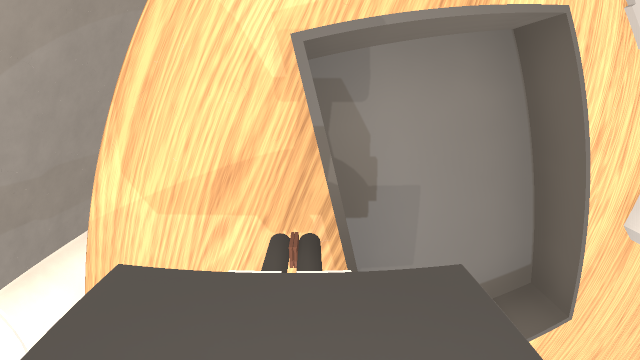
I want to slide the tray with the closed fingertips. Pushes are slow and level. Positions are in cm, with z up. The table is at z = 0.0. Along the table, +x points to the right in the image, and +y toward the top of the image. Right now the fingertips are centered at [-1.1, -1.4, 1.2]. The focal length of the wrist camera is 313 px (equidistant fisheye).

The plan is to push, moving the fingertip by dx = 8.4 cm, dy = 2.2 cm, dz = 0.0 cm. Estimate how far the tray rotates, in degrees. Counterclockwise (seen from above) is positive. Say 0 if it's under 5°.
0

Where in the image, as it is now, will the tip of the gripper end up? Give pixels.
[447, 199]

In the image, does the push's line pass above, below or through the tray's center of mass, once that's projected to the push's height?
Through it

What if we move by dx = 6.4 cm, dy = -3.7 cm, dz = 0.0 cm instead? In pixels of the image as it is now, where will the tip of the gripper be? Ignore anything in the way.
[404, 293]

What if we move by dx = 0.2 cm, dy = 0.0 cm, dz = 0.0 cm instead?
[298, 241]

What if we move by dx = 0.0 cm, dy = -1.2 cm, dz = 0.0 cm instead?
[295, 261]

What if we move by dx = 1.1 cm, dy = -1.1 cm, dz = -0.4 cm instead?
[315, 256]

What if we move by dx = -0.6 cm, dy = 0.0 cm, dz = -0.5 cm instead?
[284, 237]

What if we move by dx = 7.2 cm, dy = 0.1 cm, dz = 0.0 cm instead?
[424, 235]
